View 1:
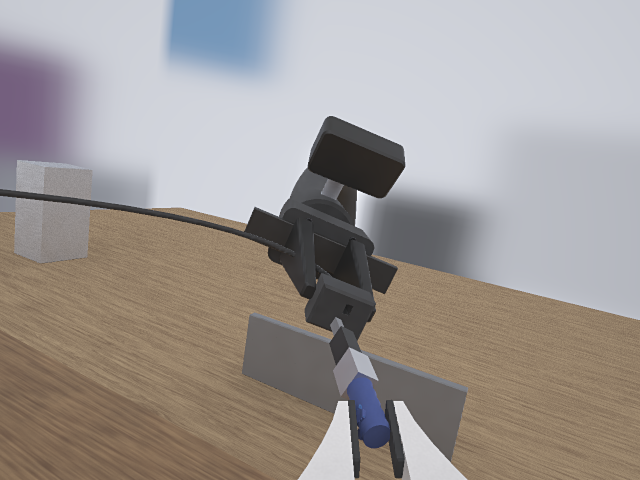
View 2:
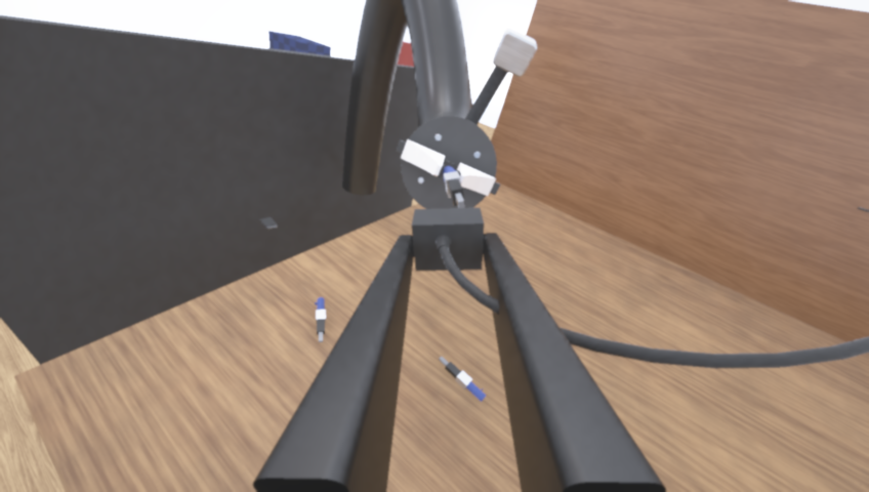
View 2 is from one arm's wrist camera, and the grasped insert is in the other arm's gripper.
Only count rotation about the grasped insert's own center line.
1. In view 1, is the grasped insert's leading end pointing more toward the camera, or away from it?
Away

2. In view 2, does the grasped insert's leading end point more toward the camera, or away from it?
Toward

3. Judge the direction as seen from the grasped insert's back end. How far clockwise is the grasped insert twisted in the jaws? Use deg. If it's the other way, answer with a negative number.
32.0

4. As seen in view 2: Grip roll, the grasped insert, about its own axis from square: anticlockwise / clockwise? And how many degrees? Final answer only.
32.0 degrees anticlockwise

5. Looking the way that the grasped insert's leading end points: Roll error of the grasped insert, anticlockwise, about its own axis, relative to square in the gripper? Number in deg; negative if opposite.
-32.0
